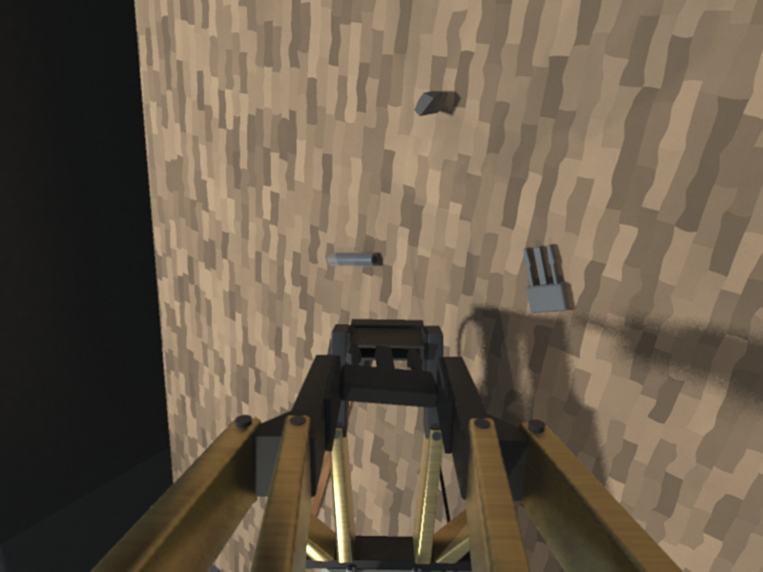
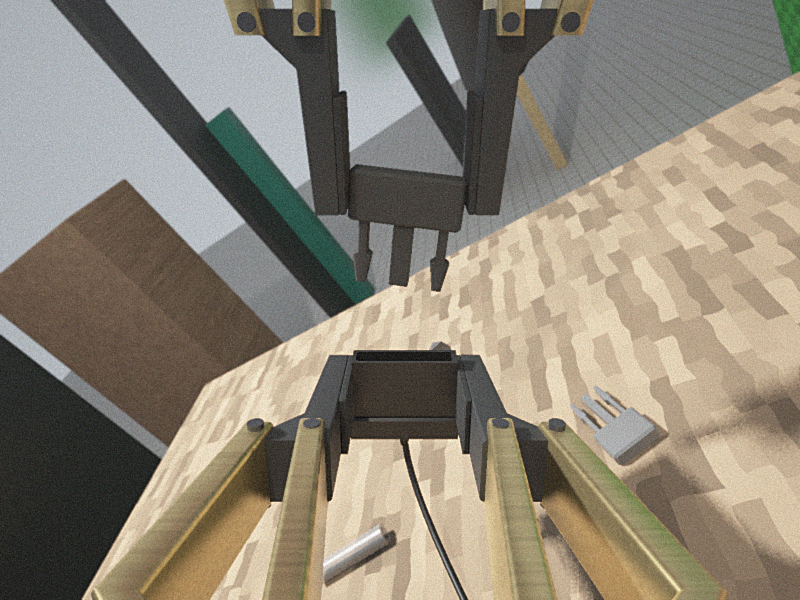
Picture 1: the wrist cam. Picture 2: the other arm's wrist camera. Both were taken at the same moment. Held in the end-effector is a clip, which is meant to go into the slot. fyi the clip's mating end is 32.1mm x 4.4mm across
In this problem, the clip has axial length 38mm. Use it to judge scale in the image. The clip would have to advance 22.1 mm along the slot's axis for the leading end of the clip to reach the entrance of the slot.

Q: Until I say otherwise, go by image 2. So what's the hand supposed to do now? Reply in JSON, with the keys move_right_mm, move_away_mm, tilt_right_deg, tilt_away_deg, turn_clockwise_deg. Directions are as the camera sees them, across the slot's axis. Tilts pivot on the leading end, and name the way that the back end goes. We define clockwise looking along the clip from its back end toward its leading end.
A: {"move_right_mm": 2.1, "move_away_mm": -11.3, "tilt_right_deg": -5, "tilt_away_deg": 2, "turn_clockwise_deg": -7}

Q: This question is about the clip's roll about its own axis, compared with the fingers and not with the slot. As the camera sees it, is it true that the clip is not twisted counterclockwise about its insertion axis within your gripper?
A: Yes
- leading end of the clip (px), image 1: (382, 350)
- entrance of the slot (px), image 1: (387, 353)
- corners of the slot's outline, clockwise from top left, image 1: (352, 347), (421, 348), (421, 358), (352, 357)
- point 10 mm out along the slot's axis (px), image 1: (387, 362)
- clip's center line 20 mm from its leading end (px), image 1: (386, 372)
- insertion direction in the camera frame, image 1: [0.01, -0.28, 0.96]
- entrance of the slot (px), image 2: (404, 356)
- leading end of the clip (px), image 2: (398, 283)
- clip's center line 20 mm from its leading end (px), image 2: (403, 229)
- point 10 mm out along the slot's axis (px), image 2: (404, 331)
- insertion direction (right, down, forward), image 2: [0.00, 0.88, 0.47]
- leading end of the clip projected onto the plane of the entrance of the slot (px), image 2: (398, 338)
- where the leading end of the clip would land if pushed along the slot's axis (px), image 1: (383, 331)

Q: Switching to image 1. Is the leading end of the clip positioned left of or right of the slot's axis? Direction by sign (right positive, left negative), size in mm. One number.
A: -2

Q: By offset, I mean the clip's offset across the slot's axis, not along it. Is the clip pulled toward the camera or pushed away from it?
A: pulled

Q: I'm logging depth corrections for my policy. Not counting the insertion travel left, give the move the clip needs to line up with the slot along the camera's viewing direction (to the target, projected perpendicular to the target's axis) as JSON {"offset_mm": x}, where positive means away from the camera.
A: {"offset_mm": 11}
